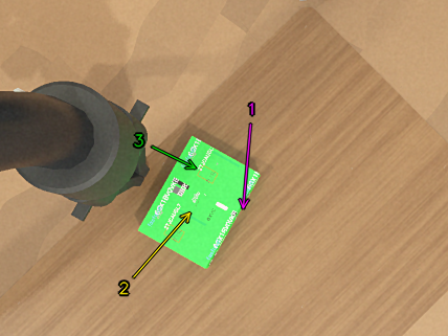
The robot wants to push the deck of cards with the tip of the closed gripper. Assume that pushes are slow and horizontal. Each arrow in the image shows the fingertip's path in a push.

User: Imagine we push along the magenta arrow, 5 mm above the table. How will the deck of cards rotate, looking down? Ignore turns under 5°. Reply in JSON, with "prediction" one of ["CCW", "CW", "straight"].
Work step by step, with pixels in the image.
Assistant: The push goes from (250, 123) to (243, 207).
In the image, it goes mostly down.
The center of mass is at (200, 202).
The push's line passes right of the center of mass.
Pushing down, right of the center of mass, turns it clockwise.
Answer: {"prediction": "CW"}
